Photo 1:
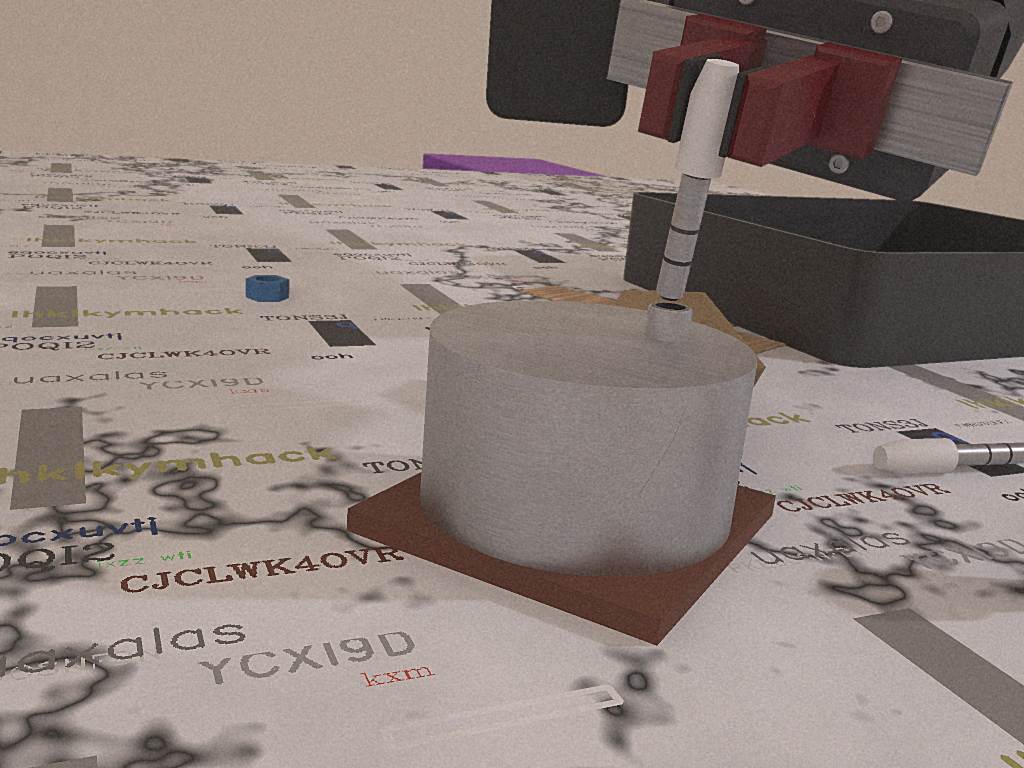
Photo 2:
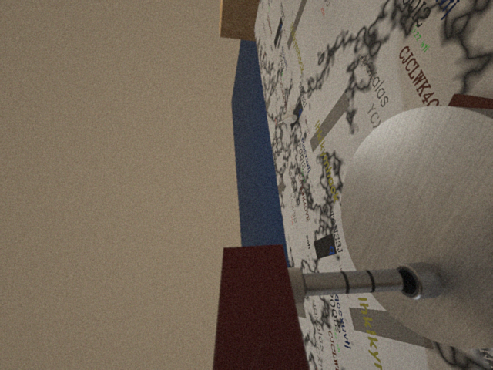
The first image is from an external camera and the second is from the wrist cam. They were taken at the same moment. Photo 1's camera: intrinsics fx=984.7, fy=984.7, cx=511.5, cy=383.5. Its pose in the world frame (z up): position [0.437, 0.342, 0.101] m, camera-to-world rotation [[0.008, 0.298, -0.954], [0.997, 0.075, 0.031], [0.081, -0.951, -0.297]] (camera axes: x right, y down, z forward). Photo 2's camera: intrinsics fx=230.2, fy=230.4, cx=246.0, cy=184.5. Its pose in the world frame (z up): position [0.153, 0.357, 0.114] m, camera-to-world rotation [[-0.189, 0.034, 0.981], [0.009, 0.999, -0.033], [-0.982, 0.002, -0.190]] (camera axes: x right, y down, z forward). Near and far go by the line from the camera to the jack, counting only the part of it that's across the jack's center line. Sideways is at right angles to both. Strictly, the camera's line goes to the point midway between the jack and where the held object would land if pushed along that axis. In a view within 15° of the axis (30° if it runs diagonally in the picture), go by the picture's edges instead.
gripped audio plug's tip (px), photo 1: (668, 296)
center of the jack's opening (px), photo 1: (670, 306)
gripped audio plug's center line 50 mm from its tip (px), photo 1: (719, 76)
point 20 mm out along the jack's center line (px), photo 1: (682, 220)
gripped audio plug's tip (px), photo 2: (399, 279)
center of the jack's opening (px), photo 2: (405, 281)
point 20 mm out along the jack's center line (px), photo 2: (347, 287)
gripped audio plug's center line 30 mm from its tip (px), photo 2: (300, 285)
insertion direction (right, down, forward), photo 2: [0.98, 0.00, 0.19]
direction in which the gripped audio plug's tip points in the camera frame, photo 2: [1.00, -0.06, -0.01]
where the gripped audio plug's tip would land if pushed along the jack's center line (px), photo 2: (405, 278)
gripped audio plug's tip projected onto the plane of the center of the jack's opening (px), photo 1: (667, 306)

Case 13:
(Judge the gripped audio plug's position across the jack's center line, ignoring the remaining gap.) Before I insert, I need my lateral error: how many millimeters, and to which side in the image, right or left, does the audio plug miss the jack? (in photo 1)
0.7 mm, left

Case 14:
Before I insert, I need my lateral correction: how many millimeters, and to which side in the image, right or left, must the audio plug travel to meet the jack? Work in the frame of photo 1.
0.7 mm, right

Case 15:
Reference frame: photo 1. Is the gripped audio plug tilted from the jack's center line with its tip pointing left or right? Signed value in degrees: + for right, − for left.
-5

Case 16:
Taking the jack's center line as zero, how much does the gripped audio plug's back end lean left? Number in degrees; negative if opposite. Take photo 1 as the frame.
-5

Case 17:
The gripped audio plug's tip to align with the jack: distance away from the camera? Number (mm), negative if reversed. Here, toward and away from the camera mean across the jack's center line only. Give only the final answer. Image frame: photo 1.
0.2

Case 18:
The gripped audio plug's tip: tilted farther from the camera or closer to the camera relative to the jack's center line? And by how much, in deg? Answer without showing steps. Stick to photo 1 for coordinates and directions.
farther, 11°

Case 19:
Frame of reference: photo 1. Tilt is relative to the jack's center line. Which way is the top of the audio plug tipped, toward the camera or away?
toward
